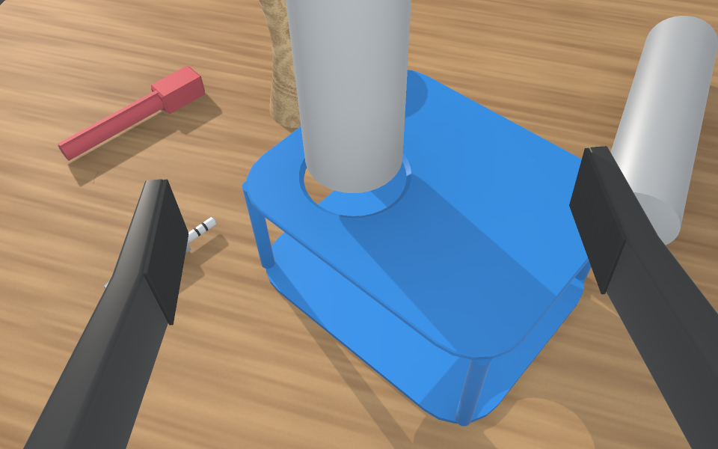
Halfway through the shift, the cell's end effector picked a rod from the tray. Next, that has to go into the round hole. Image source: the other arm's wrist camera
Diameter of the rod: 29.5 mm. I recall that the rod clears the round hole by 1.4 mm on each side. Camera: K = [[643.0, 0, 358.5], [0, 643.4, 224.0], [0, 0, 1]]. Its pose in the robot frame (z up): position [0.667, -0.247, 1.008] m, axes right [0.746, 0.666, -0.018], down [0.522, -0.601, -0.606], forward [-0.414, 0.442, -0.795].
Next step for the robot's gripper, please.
It's lined up and straight, so guide it straight in.

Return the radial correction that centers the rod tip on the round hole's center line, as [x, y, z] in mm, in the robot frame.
[0.1, 0.2, 0.0]

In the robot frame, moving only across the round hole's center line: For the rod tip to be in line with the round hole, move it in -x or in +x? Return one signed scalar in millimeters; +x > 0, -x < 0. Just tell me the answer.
0

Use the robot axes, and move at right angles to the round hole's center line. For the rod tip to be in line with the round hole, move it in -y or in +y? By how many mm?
0 mm

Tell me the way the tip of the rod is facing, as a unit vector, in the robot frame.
[0.00, 0.00, -1.00]
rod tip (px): (353, 155)
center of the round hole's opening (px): (355, 173)
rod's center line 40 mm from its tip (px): (350, 46)
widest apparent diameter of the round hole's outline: 103 px
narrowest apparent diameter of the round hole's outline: 77 px
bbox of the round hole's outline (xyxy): [304, 136, 406, 214]
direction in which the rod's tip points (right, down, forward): [0.02, 0.60, 0.80]
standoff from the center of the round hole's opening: 8 mm
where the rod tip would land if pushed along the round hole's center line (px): (354, 173)
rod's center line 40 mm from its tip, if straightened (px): (349, 46)
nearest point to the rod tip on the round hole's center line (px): (354, 155)
